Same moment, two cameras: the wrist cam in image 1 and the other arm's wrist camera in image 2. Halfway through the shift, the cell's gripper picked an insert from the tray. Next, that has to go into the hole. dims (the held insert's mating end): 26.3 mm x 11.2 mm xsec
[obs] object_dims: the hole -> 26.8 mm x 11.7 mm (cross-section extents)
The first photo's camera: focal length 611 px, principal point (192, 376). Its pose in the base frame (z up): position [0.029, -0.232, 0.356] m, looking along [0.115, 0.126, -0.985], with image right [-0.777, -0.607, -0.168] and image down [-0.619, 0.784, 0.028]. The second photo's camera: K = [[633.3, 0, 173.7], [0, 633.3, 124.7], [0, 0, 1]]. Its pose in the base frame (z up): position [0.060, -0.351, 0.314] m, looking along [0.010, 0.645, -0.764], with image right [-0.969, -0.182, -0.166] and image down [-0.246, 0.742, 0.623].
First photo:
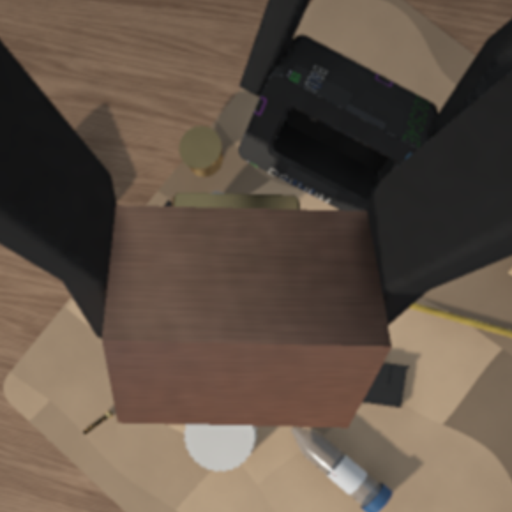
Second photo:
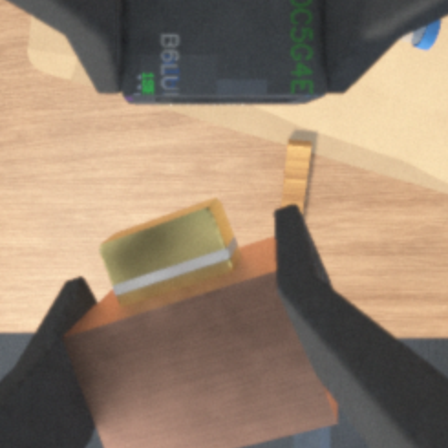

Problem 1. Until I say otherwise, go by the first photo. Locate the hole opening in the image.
(330, 157)
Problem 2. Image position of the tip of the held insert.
(234, 212)
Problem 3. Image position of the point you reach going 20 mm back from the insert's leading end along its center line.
(236, 285)
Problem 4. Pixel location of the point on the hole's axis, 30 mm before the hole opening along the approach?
(298, 234)
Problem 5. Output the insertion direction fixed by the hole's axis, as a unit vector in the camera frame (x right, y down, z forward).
[0.35, -0.73, 0.59]
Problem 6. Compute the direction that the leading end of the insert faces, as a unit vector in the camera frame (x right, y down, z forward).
[0.01, -0.86, 0.51]
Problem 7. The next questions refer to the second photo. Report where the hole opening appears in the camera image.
(225, 100)
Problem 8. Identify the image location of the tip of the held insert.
(158, 220)
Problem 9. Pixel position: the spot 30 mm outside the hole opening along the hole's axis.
(225, 248)
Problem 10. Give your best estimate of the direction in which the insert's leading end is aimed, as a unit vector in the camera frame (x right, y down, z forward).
[-0.36, -0.93, 0.01]
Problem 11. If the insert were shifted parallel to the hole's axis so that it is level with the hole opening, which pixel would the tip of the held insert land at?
(158, 103)
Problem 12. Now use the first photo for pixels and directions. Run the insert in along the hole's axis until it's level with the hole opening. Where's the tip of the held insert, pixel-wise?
(266, 152)
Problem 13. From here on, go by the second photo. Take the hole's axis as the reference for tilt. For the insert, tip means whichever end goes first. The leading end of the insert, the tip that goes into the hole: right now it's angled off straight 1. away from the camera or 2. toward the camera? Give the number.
2
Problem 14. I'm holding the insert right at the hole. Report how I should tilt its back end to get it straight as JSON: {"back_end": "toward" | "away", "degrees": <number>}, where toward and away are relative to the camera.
{"back_end": "toward", "degrees": 2}
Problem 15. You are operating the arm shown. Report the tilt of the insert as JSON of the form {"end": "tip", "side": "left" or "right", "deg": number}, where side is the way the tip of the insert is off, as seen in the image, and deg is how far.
{"end": "tip", "side": "left", "deg": 21}
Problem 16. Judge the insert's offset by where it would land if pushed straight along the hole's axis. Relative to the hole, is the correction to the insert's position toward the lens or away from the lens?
Toward the lens
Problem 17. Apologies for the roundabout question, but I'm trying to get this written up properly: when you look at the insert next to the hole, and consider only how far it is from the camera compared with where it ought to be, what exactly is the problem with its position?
It's too far from the camera
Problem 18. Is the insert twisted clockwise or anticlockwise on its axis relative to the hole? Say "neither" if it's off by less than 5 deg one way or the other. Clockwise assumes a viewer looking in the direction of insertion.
Anticlockwise
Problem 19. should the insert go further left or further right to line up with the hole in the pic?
further right
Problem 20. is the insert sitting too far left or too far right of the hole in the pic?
too far left
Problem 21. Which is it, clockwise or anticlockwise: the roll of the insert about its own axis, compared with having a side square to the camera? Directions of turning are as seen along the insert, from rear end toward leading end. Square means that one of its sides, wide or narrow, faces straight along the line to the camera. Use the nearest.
Anticlockwise
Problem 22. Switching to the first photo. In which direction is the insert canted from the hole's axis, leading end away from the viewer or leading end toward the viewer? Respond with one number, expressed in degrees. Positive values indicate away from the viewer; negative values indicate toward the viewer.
-3
